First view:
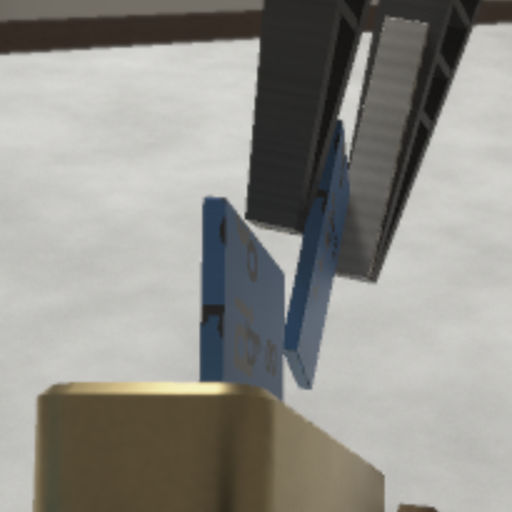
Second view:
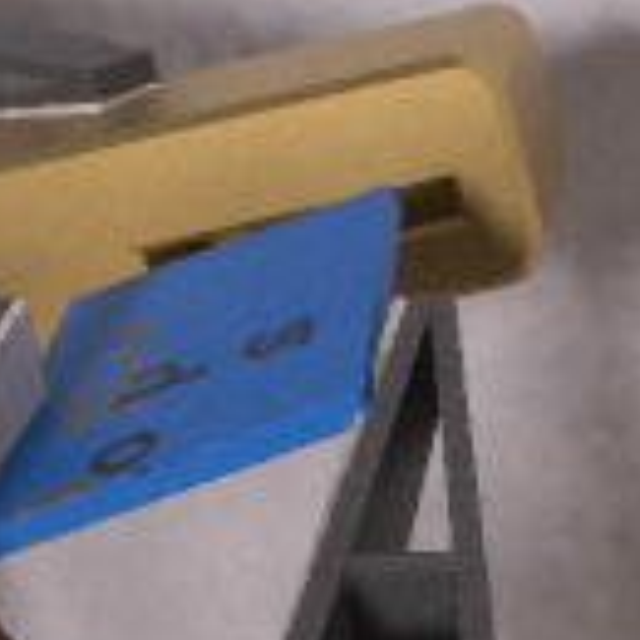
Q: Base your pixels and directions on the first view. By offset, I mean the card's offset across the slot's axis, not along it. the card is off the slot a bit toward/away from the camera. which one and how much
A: toward, 0.9 mm

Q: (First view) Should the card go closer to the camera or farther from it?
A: Farther

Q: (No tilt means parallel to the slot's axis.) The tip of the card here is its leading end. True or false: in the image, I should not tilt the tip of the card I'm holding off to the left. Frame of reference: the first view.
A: True

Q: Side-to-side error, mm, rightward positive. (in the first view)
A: -2.7 mm
